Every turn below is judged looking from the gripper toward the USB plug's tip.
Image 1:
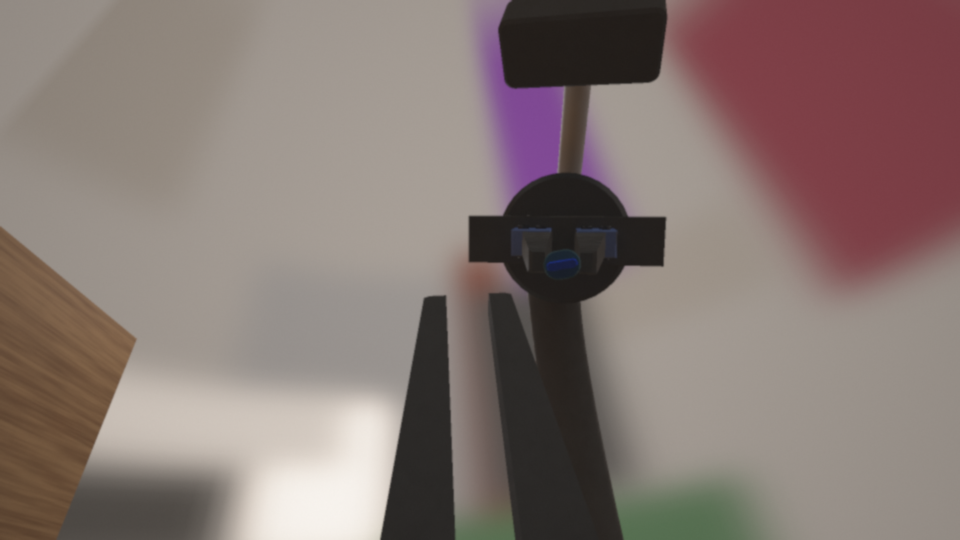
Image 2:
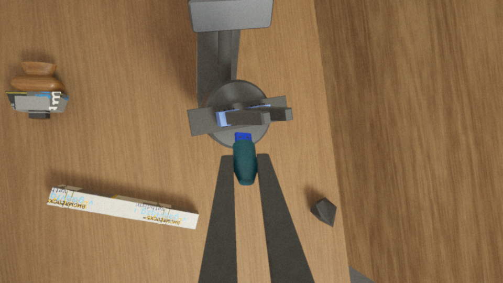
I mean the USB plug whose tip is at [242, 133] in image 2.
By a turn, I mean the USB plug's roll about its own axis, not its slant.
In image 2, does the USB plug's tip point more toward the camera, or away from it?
Away

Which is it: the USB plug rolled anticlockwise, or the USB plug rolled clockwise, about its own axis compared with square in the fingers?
Clockwise
